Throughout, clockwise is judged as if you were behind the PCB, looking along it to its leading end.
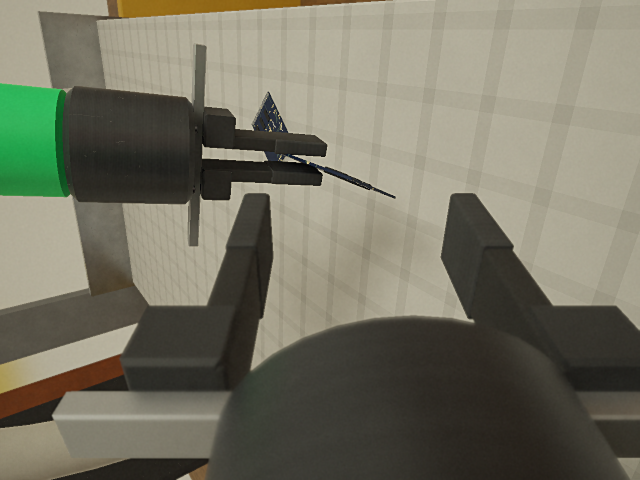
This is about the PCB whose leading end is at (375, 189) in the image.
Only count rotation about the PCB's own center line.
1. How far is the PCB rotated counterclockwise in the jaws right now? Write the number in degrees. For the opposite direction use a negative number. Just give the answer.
19.9
